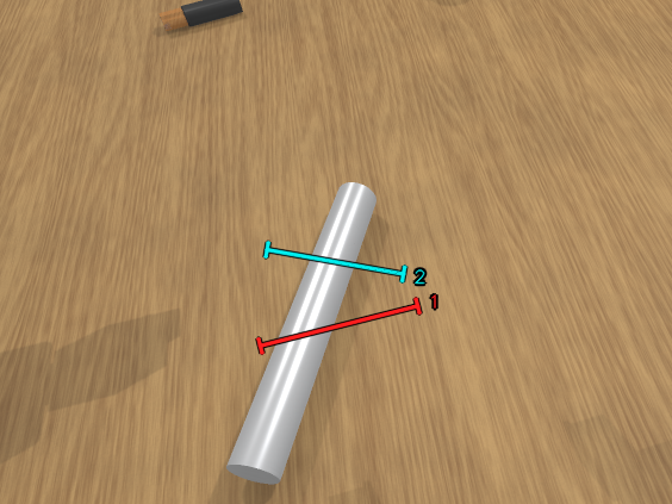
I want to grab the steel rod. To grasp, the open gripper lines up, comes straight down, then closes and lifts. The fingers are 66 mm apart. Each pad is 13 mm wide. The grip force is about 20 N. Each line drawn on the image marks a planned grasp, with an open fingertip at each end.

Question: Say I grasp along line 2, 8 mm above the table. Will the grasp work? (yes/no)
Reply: yes
